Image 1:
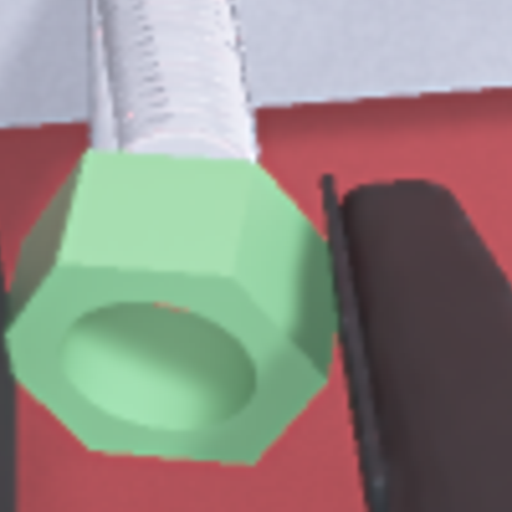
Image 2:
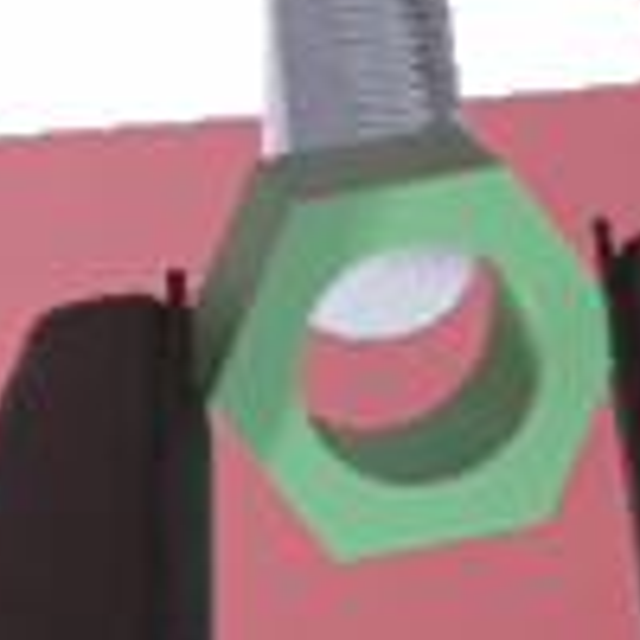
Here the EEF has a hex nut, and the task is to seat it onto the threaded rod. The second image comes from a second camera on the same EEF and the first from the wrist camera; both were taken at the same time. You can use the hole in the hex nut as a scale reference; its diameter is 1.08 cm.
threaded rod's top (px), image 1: (178, 204)
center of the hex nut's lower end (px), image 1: (184, 249)
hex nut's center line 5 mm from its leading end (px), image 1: (168, 317)
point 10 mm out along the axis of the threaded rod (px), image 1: (186, 300)
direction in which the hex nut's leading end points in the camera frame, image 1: [0.20, -0.72, 0.66]
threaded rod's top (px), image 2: (372, 253)
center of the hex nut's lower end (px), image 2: (374, 312)
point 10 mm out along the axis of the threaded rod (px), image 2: (380, 376)
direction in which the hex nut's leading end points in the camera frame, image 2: [-0.21, -0.23, 0.95]
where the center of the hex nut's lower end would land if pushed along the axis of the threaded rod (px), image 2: (370, 254)
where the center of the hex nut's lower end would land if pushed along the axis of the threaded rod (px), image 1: (180, 204)

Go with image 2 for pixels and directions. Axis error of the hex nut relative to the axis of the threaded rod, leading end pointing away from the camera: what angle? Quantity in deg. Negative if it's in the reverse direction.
17

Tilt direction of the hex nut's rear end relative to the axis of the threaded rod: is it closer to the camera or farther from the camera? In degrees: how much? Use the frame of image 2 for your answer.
17° closer

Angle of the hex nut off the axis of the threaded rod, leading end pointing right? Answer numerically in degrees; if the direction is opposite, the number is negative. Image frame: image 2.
-13

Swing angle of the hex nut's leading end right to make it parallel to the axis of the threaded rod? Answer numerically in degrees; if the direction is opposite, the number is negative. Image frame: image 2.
13

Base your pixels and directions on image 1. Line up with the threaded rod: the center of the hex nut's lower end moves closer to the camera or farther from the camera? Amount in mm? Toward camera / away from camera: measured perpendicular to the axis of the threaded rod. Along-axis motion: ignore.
0.0 mm
